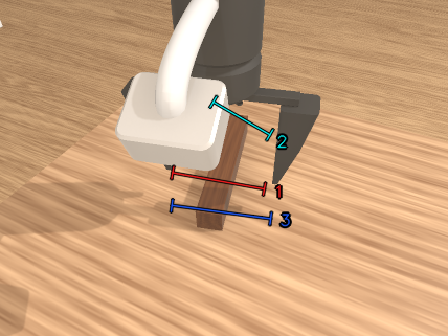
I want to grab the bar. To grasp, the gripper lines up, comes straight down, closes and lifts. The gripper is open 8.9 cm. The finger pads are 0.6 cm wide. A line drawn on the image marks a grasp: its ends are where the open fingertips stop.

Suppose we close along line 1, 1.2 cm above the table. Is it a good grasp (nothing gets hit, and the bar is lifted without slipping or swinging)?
Yes.
